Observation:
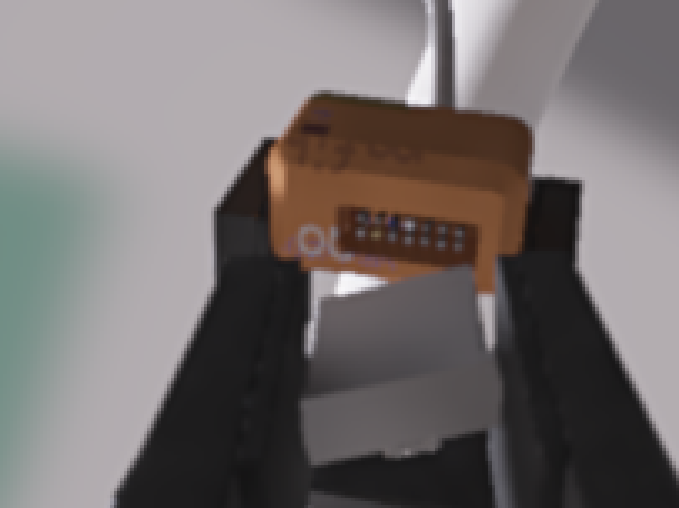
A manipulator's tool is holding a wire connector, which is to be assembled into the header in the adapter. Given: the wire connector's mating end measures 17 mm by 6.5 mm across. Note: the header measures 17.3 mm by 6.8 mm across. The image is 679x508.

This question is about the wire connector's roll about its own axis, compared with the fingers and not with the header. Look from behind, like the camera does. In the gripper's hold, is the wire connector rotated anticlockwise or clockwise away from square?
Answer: It's rotated anticlockwise by 13 degrees.

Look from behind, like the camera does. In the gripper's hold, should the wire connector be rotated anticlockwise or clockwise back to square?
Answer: It should be rotated clockwise by 13 degrees.

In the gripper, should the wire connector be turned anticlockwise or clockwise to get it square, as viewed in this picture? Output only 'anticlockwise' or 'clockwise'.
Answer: clockwise

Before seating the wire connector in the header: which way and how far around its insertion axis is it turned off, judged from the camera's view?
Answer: counterclockwise 17°

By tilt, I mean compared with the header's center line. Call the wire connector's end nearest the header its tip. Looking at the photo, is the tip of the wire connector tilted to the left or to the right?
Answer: To the left.

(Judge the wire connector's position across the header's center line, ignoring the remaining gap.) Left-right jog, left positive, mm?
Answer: 1.7 mm

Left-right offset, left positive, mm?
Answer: -1.7 mm

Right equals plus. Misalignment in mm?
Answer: 1.7 mm

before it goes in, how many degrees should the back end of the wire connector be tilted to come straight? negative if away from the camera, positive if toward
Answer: -10°

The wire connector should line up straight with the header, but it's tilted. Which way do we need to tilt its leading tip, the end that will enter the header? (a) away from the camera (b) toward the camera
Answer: b

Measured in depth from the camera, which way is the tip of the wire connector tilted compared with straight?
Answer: Away from the camera
